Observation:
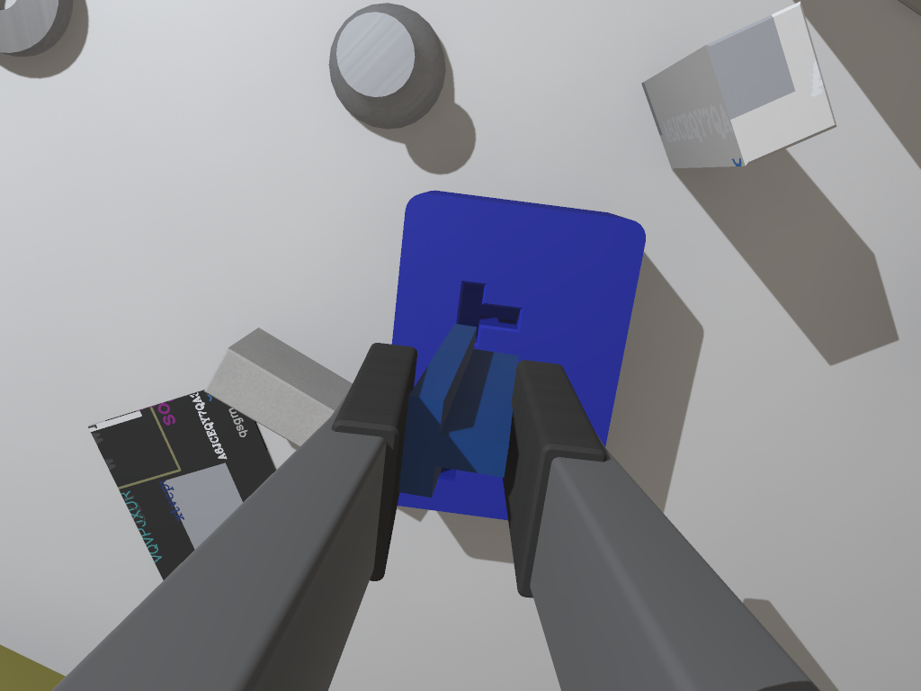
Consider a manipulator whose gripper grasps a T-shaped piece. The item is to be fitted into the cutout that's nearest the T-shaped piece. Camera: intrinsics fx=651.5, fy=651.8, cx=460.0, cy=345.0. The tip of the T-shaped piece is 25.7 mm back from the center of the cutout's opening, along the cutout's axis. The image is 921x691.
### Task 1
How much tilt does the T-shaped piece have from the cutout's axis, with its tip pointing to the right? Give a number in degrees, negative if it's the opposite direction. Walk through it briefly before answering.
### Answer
Tip at (483, 361)
50 mm back along its center line: (457, 444)
If it were straight, that would be at (481, 454)
The difference has a component of 24.0 px to the left
At about 6.73 px/mm, that's 24.0 / 6.73 = 3.6 mm
Its rear end leans asin(3.6 / 50) = 4° that way, so its tip points to the right
Answer: 4
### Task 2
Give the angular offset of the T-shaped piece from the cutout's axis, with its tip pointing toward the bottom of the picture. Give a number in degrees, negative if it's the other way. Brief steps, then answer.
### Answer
Tip at (483, 361)
50 mm back along its center line: (457, 444)
If it were straight, that would be at (481, 454)
The difference has a component of 9.2 px toward the top of the picture
At about 6.24 px/mm, that's 9.2 / 6.24 = 1.5 mm
Its rear end leans asin(1.5 / 50) = 2° that way, so its tip points toward the bottom of the picture
Answer: 2
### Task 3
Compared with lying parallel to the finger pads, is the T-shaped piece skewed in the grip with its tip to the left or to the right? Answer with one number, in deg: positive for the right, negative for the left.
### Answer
7
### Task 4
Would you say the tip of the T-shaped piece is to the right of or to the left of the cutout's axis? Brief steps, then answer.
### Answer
Tip at (483, 361), cutout at (489, 316)
Gap along the axis ≈ 25.7 mm
Pushed straight in, it lands at (484, 334)
Its miss has a component of 4.9 px to the left
Scale that way ≈ 3.85 px/mm
Offset = 4.9 / 3.85 = 1.3 mm
Answer: Left
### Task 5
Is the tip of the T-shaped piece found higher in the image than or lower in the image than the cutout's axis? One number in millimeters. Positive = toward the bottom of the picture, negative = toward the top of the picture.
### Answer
4.7
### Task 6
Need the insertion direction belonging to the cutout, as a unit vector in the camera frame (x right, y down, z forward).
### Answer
[0.04, -0.25, 0.97]
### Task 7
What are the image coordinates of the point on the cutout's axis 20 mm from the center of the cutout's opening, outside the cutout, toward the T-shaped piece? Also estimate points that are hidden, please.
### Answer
(489, 334)
